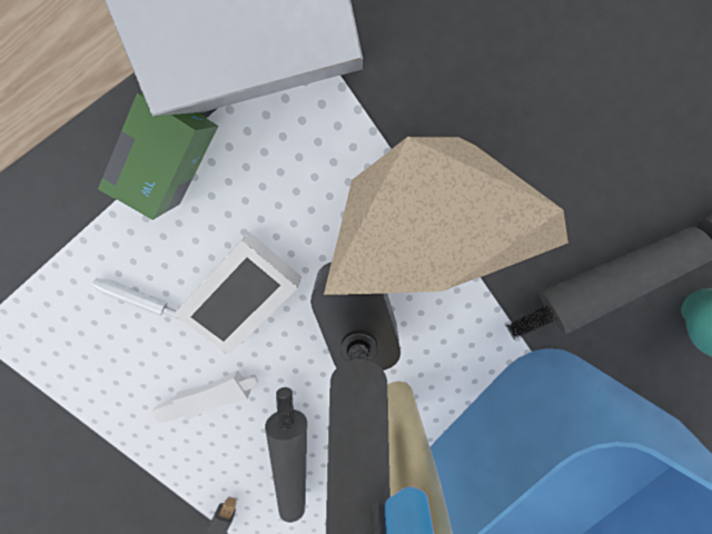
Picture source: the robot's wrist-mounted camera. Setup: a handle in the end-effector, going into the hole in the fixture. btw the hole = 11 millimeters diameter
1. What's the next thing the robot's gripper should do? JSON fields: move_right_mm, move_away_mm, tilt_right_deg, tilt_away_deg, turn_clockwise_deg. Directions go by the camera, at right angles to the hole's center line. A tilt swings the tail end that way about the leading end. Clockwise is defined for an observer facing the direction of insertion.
{"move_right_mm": 0.1, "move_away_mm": 0.2, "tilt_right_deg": 0, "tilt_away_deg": 0, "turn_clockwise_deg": 0}
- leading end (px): (358, 352)
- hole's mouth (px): (359, 350)
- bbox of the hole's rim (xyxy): [348, 340, 369, 359]
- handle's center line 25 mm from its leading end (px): (358, 384)
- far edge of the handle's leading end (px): (358, 360)
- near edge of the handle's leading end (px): (358, 344)
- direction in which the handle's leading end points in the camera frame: [0.00, -0.39, 0.92]
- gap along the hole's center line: 2.1 mm
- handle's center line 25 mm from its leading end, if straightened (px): (358, 385)
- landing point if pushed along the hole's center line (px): (358, 349)
